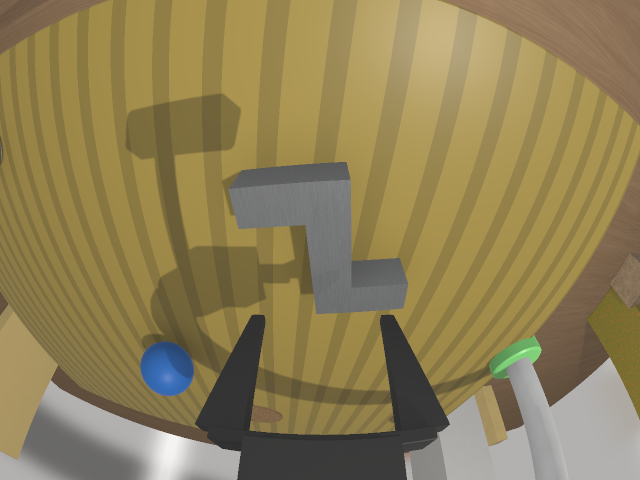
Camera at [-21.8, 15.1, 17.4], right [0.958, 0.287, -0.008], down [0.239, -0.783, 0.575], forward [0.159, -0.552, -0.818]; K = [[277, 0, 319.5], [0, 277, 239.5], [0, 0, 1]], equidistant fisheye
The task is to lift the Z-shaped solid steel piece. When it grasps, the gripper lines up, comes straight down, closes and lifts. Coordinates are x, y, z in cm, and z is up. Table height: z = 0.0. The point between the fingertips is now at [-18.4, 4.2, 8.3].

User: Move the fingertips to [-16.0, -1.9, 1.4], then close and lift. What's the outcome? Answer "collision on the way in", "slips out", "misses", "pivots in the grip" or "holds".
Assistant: misses

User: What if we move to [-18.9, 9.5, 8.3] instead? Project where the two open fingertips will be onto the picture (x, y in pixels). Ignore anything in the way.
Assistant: [274, 235] and [423, 235]

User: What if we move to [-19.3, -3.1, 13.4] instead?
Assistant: [226, 438] and [323, 445]

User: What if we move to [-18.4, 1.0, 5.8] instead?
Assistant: [263, 317] and [354, 318]

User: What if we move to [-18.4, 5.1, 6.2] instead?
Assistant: [272, 279] and [381, 279]
